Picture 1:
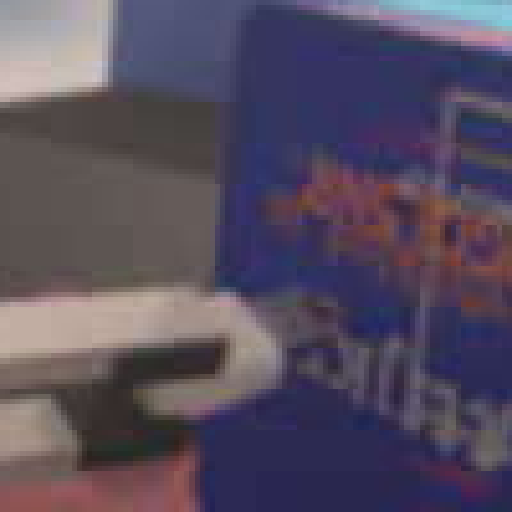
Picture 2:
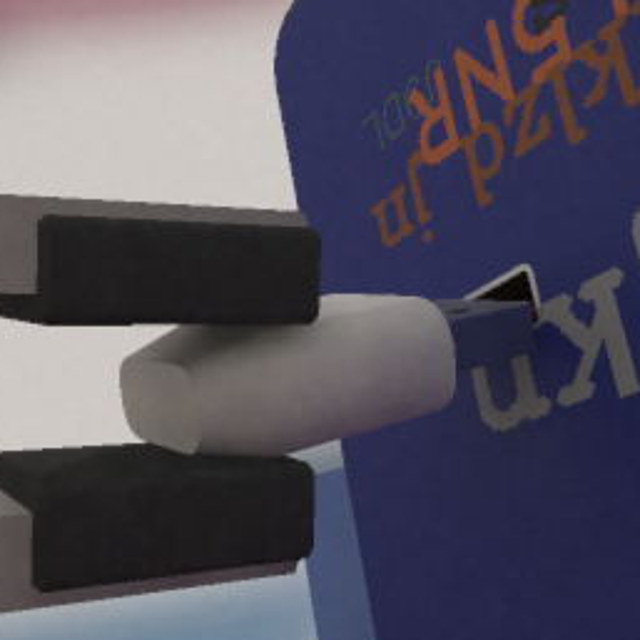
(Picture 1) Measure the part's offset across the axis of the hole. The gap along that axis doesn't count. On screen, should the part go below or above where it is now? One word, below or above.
above

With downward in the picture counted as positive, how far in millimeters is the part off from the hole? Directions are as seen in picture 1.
+0.8 mm

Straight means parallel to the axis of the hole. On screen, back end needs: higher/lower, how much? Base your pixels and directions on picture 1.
Higher, 10°

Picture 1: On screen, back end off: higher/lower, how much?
Lower, 10°

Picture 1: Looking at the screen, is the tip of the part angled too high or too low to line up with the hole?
Too high

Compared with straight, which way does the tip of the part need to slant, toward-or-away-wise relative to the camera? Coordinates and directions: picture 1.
Away from the camera

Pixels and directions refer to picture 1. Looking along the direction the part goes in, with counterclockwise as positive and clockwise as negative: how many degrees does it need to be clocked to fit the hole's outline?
22°
